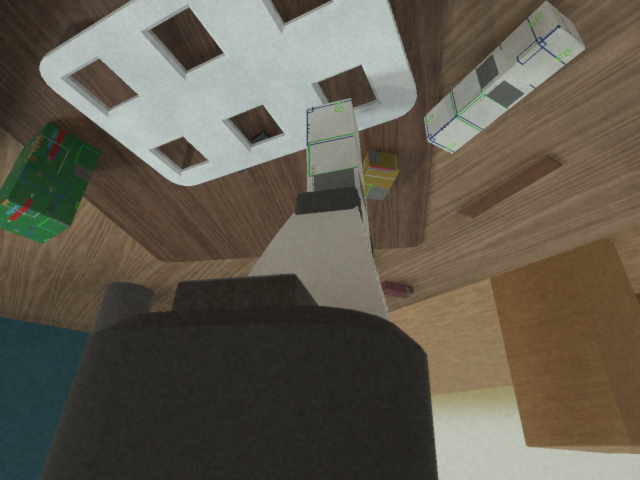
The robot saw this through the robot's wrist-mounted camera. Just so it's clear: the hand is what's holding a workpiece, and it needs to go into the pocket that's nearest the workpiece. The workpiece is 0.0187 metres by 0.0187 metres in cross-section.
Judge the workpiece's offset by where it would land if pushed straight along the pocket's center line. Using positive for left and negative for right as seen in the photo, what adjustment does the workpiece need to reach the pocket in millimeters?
-6 mm
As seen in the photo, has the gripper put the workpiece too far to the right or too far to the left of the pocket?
It has put it too far to the left.
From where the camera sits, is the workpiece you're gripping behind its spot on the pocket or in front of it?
Behind
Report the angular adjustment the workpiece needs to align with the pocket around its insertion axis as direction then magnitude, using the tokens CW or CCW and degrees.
CCW 11.3
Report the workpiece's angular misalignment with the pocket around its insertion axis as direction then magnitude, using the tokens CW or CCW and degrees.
CW 11.3
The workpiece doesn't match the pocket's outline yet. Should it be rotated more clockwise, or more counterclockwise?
It should be rotated more counterclockwise.
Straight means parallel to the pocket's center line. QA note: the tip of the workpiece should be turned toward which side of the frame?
Right
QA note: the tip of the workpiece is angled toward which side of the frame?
Left
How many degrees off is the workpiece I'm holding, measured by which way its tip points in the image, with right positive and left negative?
-2.8°
